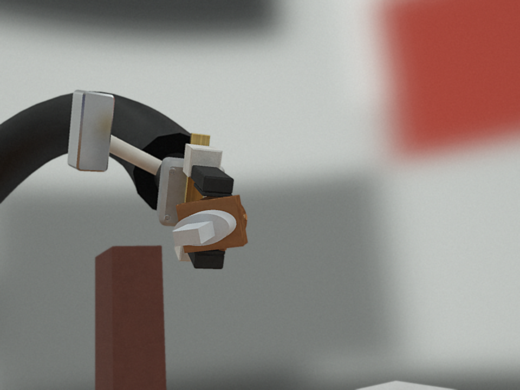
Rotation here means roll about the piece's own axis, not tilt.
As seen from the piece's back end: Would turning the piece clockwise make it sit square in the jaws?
No
